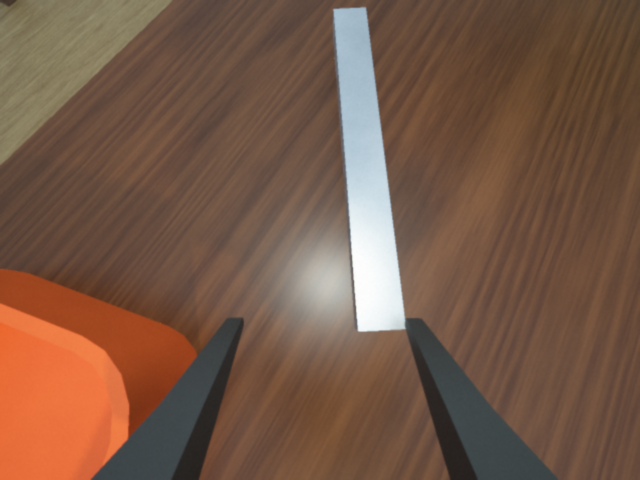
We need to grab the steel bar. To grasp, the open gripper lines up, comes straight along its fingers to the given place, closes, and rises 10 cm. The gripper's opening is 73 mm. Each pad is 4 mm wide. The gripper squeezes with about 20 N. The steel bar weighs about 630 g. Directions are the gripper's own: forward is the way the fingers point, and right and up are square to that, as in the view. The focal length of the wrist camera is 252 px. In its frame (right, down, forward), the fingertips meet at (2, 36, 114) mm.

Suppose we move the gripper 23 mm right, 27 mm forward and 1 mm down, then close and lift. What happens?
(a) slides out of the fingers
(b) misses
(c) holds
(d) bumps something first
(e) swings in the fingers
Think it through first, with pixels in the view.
Open fingertips: (298, 283) and (432, 283)
Their height above the table: 8 mm
Way in: clear.
The fingers overlap it by 14 mm from their tips.
Width at the pads: 23 mm
Once gripped, the pads press on it head-on.
Weight: about 630 g
Center of mass: (361, 147)
That's more twist than the pads can resist.
Answer: e

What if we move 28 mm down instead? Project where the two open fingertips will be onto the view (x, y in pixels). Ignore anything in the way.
(252, 359) and (396, 360)

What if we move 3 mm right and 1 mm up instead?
(248, 318) and (410, 318)
